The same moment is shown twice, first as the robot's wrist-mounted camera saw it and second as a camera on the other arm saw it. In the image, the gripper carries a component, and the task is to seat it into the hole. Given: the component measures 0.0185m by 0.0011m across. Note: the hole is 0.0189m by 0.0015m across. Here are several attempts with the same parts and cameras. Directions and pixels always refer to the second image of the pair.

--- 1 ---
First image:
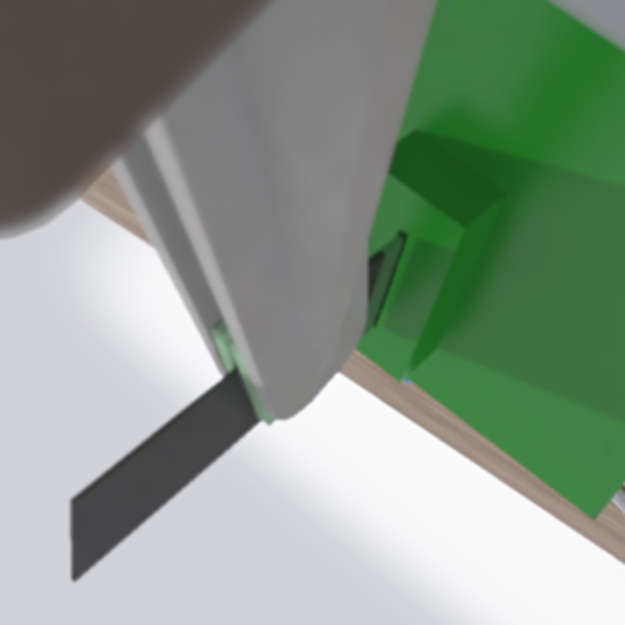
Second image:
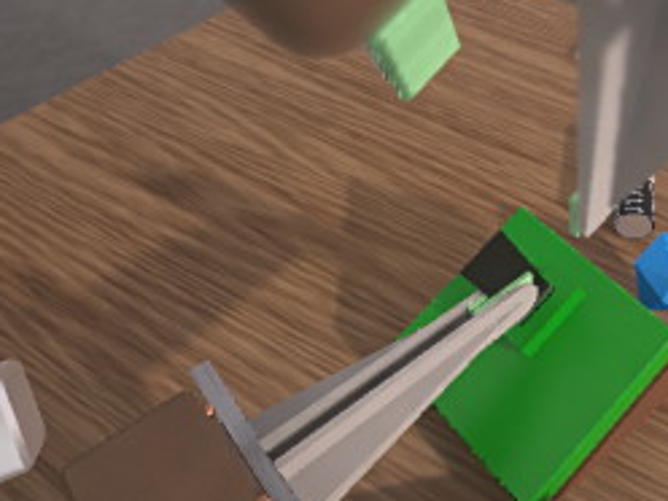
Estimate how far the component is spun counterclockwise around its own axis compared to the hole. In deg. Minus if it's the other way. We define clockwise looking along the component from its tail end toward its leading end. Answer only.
0
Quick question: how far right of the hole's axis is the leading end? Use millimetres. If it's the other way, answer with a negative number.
0.0
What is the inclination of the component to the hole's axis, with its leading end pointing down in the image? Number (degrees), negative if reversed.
0
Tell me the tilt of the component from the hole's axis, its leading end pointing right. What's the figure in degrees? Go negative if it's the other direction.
0

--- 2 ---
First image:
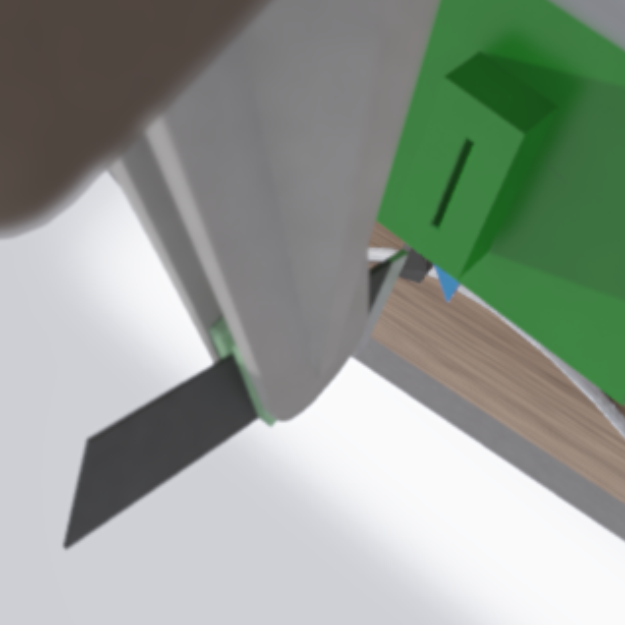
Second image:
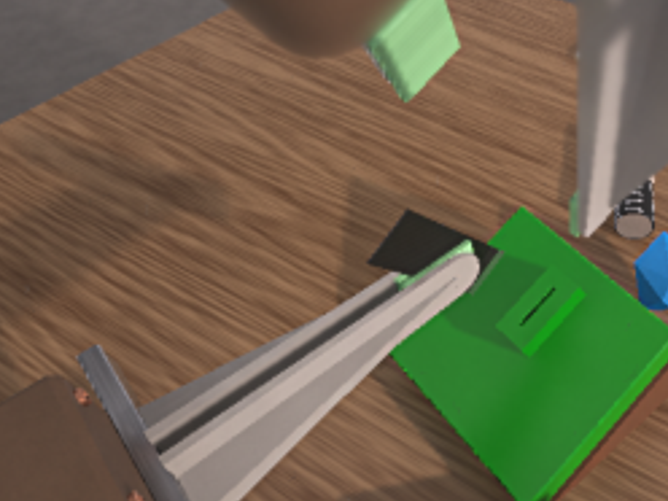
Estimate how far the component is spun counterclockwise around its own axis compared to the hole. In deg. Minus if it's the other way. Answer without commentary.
1
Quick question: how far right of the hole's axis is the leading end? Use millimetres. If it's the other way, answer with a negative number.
-8.3
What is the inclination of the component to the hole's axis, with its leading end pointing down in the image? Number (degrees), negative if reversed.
-9
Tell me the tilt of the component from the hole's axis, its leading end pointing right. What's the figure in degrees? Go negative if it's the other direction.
6
